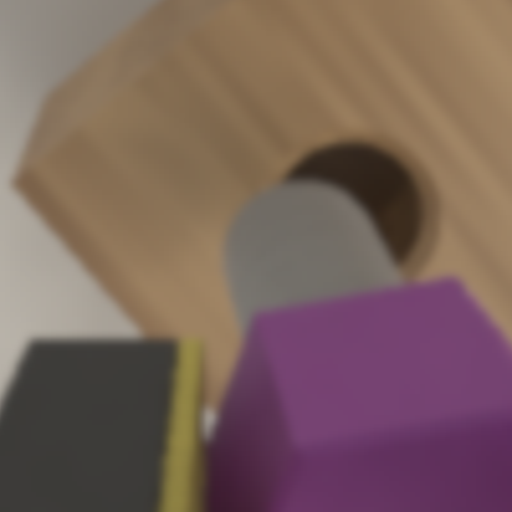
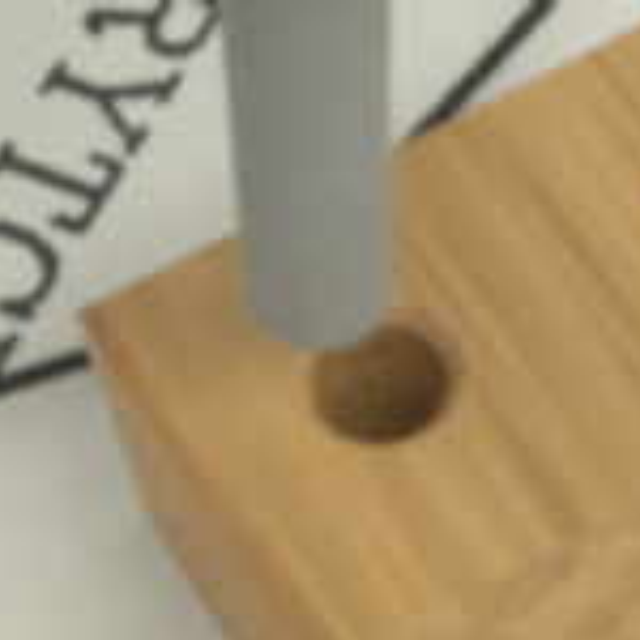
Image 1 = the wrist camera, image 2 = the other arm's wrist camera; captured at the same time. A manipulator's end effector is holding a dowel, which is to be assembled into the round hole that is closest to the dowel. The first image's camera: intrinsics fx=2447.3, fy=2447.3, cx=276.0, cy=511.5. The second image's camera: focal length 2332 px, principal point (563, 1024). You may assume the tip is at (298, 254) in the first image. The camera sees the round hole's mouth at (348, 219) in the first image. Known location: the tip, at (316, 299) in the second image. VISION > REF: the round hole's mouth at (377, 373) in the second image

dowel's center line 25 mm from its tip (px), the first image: (333, 340)
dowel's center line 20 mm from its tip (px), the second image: (309, 125)
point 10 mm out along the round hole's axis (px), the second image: (366, 302)
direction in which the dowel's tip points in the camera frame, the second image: [-0.07, 0.36, 0.93]
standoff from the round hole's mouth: 9.8 mm
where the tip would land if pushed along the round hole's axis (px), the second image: (330, 369)
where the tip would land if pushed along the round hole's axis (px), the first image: (297, 220)
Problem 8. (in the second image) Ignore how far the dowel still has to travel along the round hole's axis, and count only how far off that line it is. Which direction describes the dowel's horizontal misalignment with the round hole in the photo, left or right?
Left
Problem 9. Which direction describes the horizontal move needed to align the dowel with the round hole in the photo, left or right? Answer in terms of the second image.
Right
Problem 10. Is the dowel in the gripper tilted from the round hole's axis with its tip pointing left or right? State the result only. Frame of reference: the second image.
left
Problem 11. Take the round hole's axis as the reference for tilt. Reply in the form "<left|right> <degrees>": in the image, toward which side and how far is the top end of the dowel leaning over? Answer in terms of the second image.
right 5
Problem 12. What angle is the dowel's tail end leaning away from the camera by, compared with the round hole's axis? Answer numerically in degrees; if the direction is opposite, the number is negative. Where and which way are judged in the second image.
1
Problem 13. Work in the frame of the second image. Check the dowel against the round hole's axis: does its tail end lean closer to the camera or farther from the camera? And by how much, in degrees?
1° farther
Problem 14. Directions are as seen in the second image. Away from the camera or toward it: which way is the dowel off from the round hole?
away
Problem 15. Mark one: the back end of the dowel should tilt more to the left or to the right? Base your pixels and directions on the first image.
left
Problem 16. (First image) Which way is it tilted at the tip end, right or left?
left
